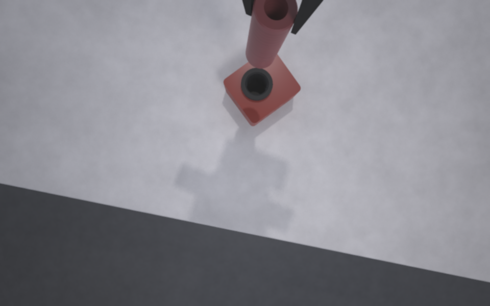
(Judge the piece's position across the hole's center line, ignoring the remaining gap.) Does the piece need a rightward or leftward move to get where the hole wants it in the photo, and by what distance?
Rightward, 2.4 mm
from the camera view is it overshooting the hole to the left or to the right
to the left
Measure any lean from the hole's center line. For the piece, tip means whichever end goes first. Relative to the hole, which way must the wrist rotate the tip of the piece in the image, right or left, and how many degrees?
Right, 4 degrees
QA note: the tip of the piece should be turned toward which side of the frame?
Right
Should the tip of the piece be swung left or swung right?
It should be swung right.
